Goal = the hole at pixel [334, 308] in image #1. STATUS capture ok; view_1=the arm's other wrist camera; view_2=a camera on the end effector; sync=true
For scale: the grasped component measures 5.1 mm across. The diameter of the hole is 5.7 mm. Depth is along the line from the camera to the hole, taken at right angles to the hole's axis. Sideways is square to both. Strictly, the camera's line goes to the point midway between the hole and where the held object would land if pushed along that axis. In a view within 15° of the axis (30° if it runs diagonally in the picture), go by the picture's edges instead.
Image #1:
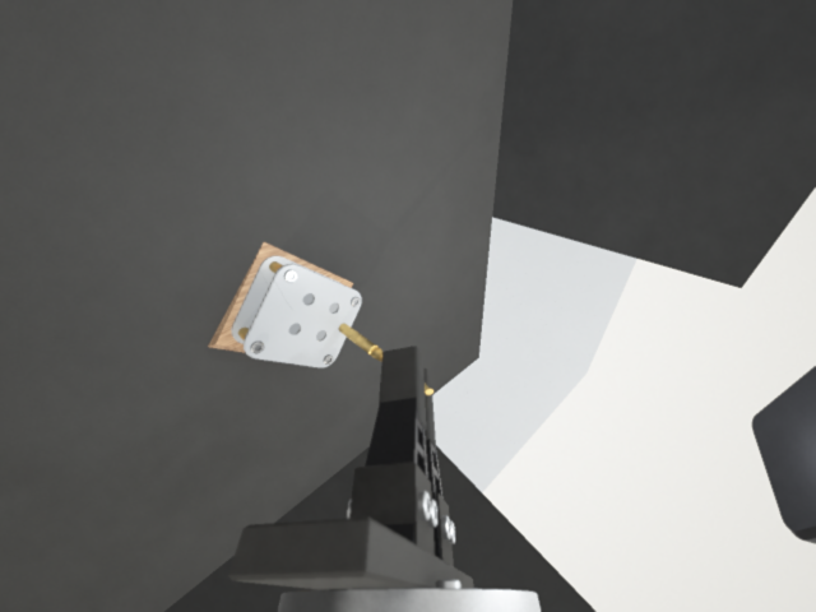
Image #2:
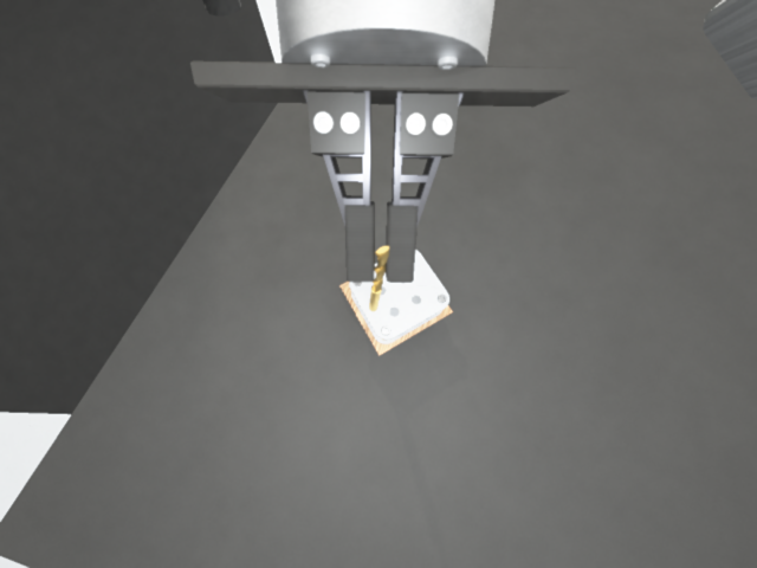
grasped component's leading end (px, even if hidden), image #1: [342, 327]
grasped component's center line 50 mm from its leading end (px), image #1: [404, 373]
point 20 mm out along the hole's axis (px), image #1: [358, 322]
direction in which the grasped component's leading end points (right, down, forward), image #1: [-0.65, -0.32, 0.69]
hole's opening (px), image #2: [394, 311]
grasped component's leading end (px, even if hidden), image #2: [373, 307]
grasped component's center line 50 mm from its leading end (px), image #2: [379, 267]
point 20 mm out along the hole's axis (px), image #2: [397, 301]
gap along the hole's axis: 1 mm
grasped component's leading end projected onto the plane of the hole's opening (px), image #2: [373, 308]
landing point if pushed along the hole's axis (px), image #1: [342, 327]
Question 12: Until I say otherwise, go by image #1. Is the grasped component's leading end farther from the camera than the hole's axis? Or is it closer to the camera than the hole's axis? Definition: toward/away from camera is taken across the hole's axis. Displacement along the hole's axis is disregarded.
farther
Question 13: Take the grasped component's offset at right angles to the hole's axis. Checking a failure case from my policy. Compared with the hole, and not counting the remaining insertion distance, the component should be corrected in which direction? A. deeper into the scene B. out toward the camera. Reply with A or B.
B
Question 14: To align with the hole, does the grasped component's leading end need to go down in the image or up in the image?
up
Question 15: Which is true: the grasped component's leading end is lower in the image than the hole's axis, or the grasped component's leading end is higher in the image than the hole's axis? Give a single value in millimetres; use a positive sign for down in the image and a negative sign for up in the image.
6
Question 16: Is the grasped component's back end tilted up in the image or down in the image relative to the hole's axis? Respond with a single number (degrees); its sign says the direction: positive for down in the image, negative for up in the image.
2
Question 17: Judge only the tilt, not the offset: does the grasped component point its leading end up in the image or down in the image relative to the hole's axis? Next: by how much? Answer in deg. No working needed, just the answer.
up, 2 deg
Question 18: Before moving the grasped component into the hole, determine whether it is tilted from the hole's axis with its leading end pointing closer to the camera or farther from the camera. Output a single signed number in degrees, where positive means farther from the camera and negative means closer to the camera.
3
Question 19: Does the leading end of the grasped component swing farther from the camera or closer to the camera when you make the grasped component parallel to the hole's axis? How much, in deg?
closer, 3 deg
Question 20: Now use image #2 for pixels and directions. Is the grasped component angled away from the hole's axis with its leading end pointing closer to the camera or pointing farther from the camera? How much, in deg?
closer, 3 deg
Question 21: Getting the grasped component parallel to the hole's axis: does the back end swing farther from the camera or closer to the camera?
closer
